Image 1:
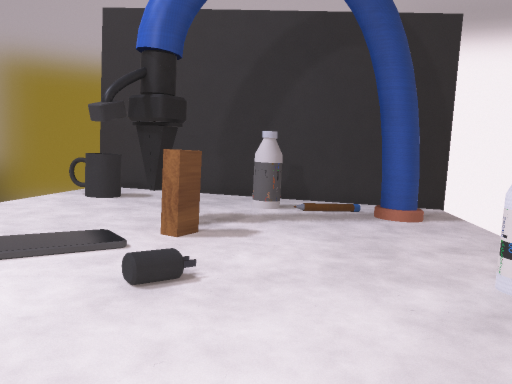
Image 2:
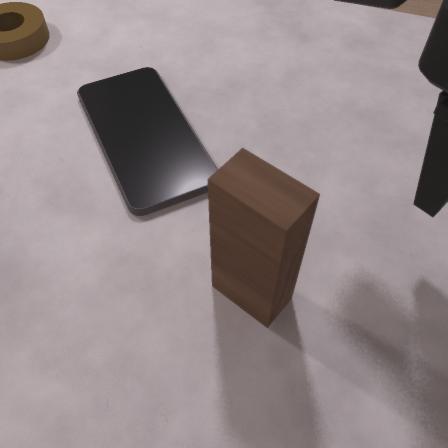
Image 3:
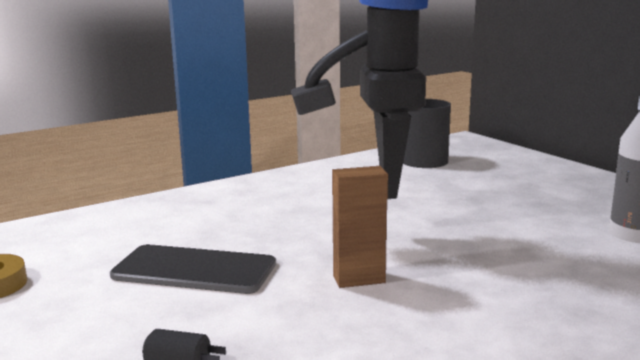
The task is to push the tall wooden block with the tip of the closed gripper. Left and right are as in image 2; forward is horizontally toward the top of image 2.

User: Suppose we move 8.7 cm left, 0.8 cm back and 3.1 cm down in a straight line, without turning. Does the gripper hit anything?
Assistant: Yes.
